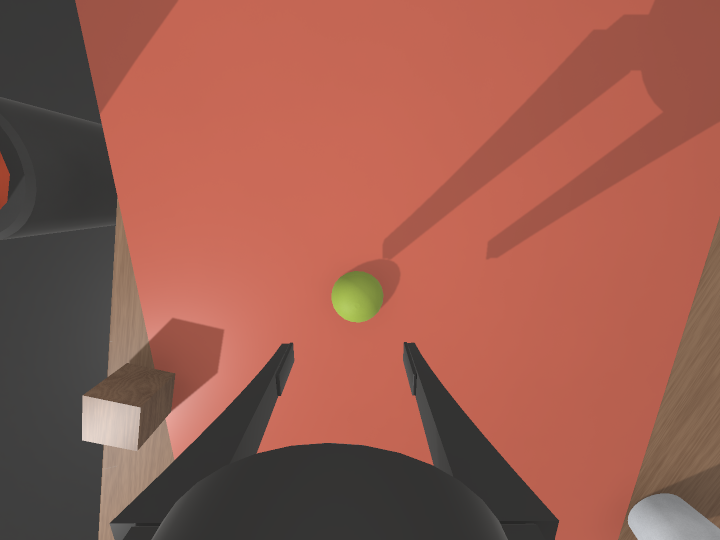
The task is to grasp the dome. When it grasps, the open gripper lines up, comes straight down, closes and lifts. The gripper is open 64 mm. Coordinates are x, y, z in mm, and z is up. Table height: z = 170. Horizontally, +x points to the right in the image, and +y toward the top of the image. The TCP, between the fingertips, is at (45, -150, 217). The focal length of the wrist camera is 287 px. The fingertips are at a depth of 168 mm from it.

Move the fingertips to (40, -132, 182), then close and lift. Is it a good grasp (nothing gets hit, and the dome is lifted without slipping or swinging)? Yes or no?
No

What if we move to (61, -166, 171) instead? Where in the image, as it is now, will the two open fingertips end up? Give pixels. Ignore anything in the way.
(329, 337) and (414, 337)

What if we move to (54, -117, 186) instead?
(314, 281) and (411, 281)

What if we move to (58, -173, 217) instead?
(316, 384) and (422, 384)

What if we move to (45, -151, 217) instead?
(294, 353) and (403, 353)

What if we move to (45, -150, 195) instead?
(301, 333) and (398, 332)

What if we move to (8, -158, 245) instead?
(207, 395) and (336, 394)

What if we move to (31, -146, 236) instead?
(257, 364) and (380, 364)
